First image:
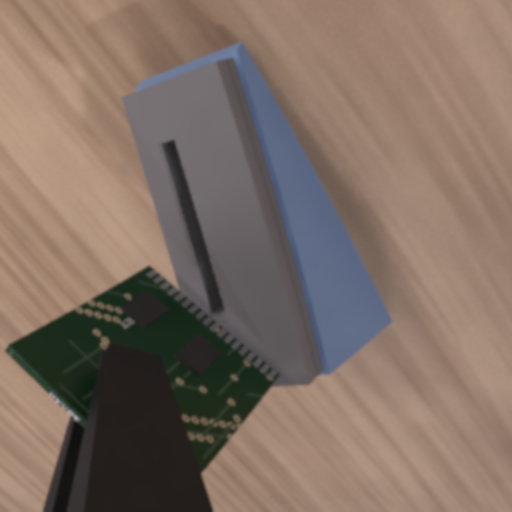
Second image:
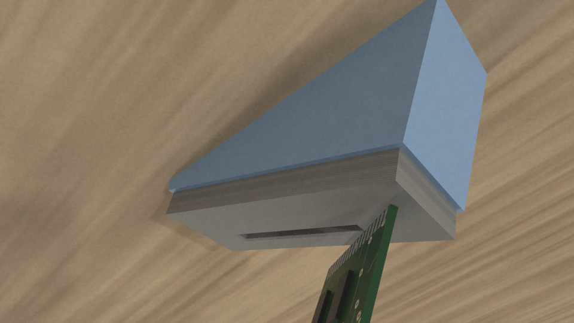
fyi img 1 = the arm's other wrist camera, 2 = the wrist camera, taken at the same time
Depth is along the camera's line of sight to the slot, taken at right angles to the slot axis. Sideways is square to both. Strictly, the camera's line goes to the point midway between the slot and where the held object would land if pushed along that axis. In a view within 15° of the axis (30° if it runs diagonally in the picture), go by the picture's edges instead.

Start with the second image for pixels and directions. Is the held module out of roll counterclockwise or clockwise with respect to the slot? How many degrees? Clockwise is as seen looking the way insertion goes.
Counterclockwise, 38°
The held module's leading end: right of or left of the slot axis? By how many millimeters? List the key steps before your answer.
Leading end at (358, 241), slot at (294, 234)
Gap along the axis ≈ 3.4 mm
Pushed straight in, it lands at (360, 227)
Its miss has a component of 64.0 px right
Scale that way ≈ 4.19 px/mm
Offset = 64.0 / 4.19 = 15.3 mm
Final answer: Right, 15.3 mm
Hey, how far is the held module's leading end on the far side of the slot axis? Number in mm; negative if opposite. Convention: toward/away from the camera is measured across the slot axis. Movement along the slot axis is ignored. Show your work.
The second image: leading end at (358, 241), slot at (294, 234)
The first image: leading end at (212, 322), slot at (192, 229)
Let g be the gap along the axis, d the offset away from the second image's camera, and s the offset to the right in the second image
s ≈ 15.3 mm
In the second image it looks -1.7 mm out along the axis: 0.94 g + 0.34 d - 0.02 s = -1.7
In the first image it looks 20.0 mm across the axis (down is positive): -0.79 d + 0.61 s = 20.0
Solving: g = 3.4 mm, d = -13.5 mm
Final answer: -13.5
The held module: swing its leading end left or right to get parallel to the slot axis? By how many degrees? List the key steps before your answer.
Leading end at (358, 241)
10 mm back along its center line: (346, 282)
If it were straight, that would be at (351, 286)
The difference has a component of 5.9 px left
At about 4.83 px/mm, that's 5.9 / 4.83 = 1.2 mm
Its back end leans asin(1.2 / 10) = 7° that way, so its leading end points right
Final answer: Left, 7°
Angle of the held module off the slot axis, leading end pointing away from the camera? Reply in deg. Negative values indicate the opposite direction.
8
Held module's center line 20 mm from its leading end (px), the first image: (170, 358)
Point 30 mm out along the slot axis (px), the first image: (101, 274)
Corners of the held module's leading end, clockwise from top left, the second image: (390, 203), (398, 206), (335, 270), (329, 267)
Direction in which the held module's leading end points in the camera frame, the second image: [0.34, -0.75, 0.57]
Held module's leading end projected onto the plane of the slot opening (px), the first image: (220, 316)
